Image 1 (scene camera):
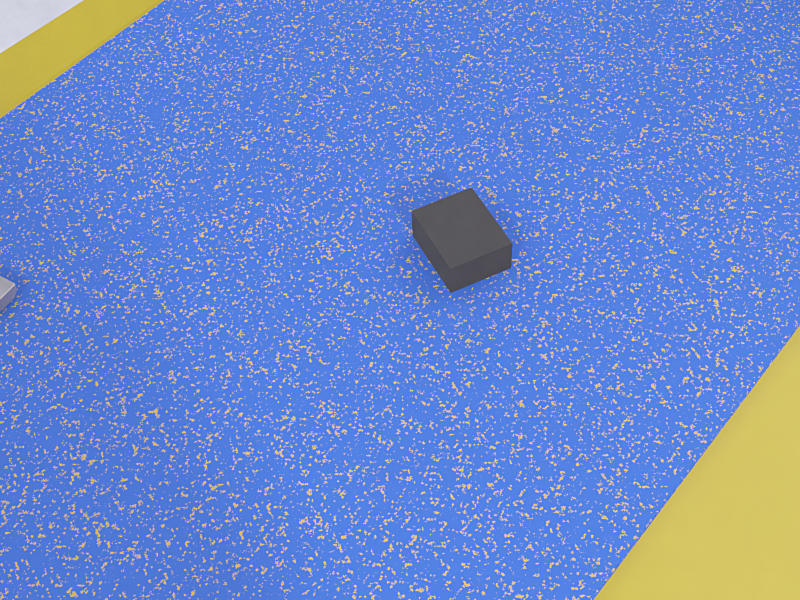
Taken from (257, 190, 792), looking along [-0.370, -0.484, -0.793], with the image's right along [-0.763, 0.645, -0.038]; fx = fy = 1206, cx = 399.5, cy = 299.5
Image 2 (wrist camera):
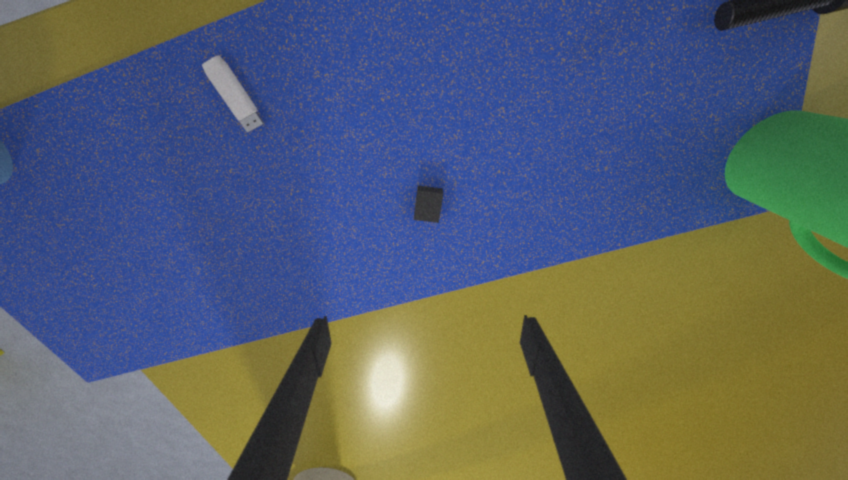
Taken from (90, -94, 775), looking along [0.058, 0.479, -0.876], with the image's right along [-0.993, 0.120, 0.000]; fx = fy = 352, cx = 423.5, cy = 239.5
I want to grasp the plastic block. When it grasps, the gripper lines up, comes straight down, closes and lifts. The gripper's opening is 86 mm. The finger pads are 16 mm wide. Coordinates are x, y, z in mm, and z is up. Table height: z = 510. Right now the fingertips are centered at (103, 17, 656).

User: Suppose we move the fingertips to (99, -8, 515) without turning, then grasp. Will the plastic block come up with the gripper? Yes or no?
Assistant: No

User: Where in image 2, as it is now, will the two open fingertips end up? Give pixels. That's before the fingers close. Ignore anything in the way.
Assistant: (370, 174) and (482, 174)

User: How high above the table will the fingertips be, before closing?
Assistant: 5 mm

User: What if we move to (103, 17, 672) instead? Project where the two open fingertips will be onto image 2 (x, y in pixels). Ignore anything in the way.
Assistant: (320, 357) and (531, 356)

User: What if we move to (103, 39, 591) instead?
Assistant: (362, 284) and (496, 283)
